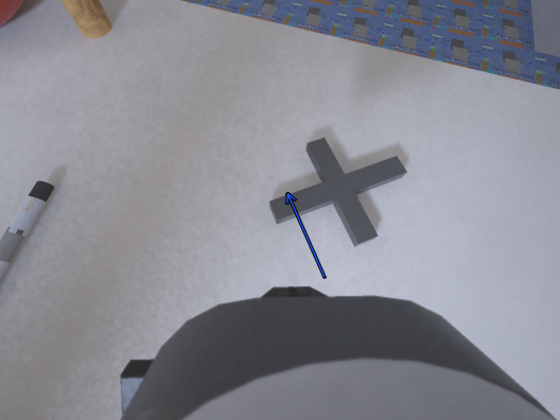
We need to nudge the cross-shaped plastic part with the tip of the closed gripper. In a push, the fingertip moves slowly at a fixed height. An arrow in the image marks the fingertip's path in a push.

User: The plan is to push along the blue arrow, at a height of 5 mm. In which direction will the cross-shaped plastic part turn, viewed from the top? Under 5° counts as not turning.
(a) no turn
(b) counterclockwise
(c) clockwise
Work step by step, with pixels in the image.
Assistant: The push goes from [324, 277] to [287, 193].
In the image, it goes mostly up.
The center of mass is at [338, 188].
The push's line passes left of the center of mass.
Pushing up, left of the center of mass, turns it clockwise.
Answer: c
